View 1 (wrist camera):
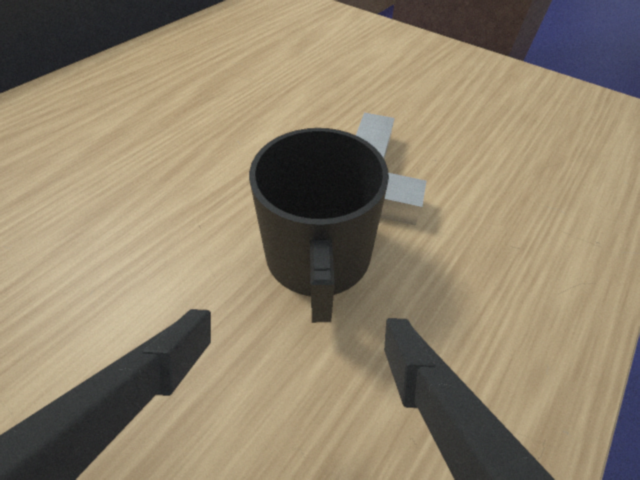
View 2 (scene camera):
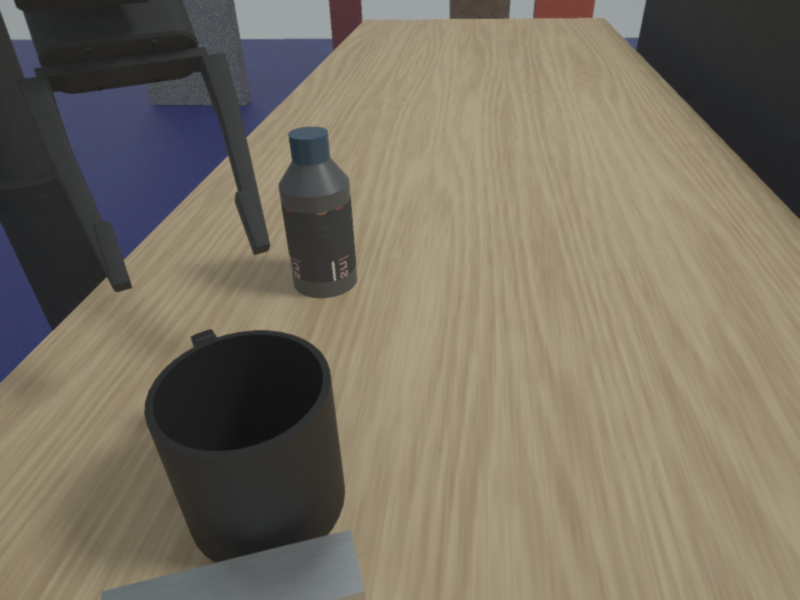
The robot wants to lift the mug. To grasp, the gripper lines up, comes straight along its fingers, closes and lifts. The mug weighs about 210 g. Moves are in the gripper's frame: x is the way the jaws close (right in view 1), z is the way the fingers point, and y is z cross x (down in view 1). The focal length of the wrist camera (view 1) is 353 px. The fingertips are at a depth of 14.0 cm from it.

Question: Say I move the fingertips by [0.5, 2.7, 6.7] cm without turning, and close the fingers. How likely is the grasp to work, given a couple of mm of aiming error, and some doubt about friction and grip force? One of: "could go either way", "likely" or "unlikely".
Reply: could go either way

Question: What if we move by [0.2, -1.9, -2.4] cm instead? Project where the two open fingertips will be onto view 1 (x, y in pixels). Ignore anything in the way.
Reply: [192, 300] and [405, 310]

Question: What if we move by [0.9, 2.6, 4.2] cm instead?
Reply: [255, 343] and [386, 349]

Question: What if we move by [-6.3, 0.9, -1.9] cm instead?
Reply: [16, 365] and [211, 374]

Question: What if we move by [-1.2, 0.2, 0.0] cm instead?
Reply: [182, 329] and [354, 337]

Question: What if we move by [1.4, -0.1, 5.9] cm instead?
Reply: [270, 285] and [393, 291]

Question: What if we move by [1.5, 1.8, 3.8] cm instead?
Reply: [264, 333] and [399, 339]

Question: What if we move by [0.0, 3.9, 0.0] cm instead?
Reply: [212, 416] and [378, 425]

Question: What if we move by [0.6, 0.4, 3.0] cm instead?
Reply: [244, 310] and [387, 317]
